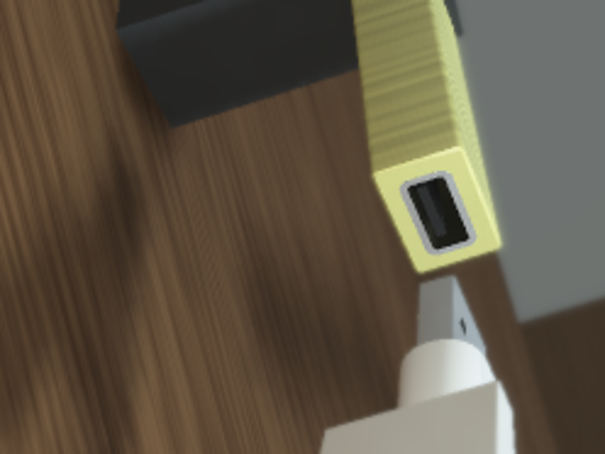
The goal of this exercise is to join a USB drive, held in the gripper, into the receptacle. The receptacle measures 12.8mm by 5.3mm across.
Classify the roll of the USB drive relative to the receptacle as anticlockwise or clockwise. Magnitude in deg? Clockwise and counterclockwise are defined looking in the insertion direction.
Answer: 2 deg anticlockwise

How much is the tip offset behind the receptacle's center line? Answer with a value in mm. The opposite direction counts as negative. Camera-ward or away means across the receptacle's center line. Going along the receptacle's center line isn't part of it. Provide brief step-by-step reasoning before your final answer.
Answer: Tip at (452, 315), receptacle at (438, 213)
Gap along the axis ≈ 20.1 mm
Pushed straight in, it lands at (433, 202)
Its miss has a component of 11.9 px toward the viewer
Scale that way ≈ 5.45 px/mm
Offset = 11.9 / 5.45 = 2.2 mm
=> -2.2

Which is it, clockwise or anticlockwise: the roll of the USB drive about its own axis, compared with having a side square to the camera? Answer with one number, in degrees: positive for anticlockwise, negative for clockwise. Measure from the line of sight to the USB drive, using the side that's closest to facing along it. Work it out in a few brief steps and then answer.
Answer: Across its tip, its midline runs from (435, 320) to (470, 311)
Square to the camera, that would run from (434, 315) to (471, 316)
So it's rolled about 20° anticlockwise
=> 20

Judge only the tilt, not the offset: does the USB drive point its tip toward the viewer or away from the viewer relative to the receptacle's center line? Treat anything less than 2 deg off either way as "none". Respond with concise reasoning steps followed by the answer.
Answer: Tip at (452, 315)
10 mm back along its center line: (452, 372)
If it were straight, that would be at (463, 381)
The difference has a component of 9.4 px toward the viewer
At about 5.7 px/mm, that's 9.4 / 5.7 = 1.6 mm
Its back end leans asin(1.6 / 10) = 9° that way, so its tip points away from the viewer
=> Away

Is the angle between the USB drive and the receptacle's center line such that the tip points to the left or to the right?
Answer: Right

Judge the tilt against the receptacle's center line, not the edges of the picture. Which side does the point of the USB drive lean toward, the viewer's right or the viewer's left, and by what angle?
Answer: The viewer's right, 7°
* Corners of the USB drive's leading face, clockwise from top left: (418, 283), (454, 273), (486, 347), (451, 357)
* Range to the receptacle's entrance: 17.9 cm
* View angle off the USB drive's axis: 39 deg
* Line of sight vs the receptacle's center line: 44 deg
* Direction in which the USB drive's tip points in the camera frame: [0.01, -0.45, 0.89]
